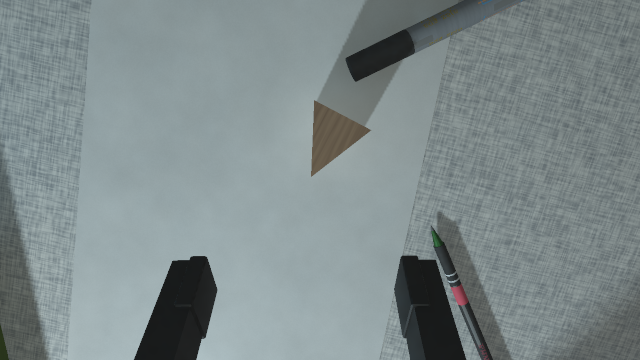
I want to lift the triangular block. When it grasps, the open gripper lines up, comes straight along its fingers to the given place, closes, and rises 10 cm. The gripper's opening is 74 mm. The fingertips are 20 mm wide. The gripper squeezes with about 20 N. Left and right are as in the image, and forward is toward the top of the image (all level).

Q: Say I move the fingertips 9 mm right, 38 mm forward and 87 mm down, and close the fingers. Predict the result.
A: It's held firmly, and lifts cleanly.

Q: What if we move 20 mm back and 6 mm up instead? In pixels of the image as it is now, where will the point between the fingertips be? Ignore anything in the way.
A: [304, 326]

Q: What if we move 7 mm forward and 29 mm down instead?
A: [307, 234]

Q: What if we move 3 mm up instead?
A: [304, 276]

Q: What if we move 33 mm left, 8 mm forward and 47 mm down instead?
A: [247, 222]

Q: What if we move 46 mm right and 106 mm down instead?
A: [379, 209]

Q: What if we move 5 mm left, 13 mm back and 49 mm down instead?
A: [300, 258]

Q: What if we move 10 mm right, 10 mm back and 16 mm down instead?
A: [327, 280]
